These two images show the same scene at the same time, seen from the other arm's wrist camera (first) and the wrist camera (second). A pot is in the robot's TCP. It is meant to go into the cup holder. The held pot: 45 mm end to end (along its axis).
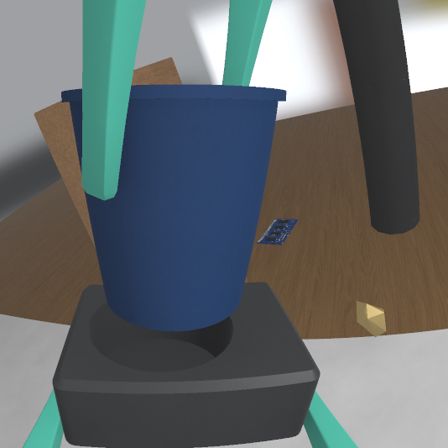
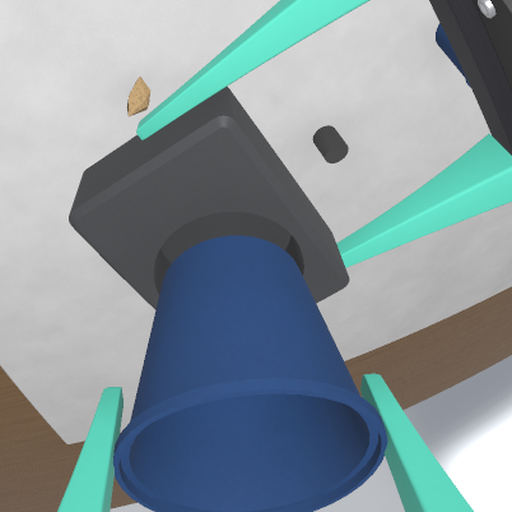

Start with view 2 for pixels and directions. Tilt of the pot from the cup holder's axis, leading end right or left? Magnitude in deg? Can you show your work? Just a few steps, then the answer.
Leading end at [232, 292]
30 mm back along its center line: [244, 401]
If it were straight, that would be at [243, 400]
The difference has a component of 0.6 px right
At about 5.63 px/mm, that's 0.6 / 5.63 = 0.1 mm
Its back end leans asin(0.1 / 30) = 0° that way
=> 0°
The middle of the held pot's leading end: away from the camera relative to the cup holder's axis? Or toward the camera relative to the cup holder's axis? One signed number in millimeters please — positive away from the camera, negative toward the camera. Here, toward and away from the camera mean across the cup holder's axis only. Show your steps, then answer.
View 2: leading end at [232, 292], cup holder at [229, 274]
View 1: leading end at [173, 292], cup holder at [160, 324]
Let g be the gap along the axis, d the offset away from view 2's camera, and s the offset to the right in view 2
s ≈ 0.3 mm
In view 2 it looks 3.9 mm out along the axis: 0.64 g + 0.77 d = 3.9
In view 1 it looks 2.9 mm across the axis (right is positive): -0.89 d - 0.46 s = 2.9
Solving: g = 10.2 mm, d = -3.4 mm
=> -3.4
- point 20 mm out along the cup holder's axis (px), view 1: [161, 250]
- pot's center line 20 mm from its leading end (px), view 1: [174, 209]
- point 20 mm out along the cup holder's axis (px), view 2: [235, 334]
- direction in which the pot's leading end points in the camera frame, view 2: [-0.04, -0.42, 0.91]
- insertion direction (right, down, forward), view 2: [-0.04, -0.42, 0.91]
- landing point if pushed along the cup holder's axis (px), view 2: [229, 263]
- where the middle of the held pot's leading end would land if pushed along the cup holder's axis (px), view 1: [172, 328]
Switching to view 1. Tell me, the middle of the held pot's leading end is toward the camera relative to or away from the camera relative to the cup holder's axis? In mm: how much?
toward, 1.8 mm
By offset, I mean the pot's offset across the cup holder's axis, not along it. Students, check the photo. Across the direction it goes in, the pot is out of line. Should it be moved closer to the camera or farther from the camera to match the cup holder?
Farther
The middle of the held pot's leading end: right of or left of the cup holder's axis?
right
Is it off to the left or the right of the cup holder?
right
